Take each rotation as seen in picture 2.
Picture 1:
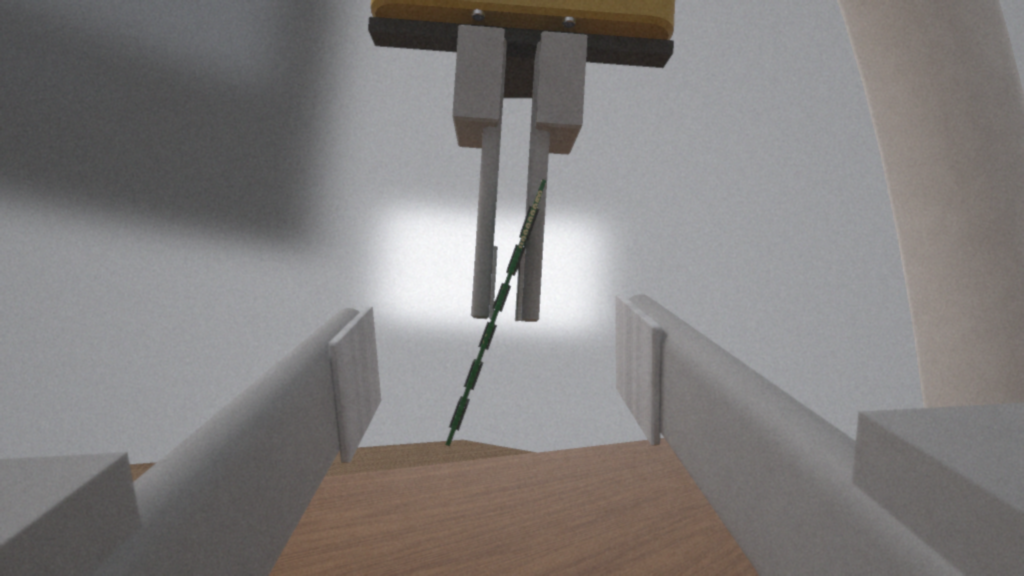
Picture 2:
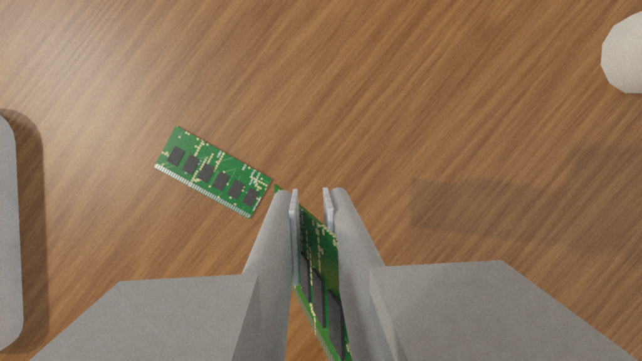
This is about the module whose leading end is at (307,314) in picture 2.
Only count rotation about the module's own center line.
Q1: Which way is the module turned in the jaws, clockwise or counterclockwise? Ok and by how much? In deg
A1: counterclockwise, 16°

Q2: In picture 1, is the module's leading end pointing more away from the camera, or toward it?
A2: toward
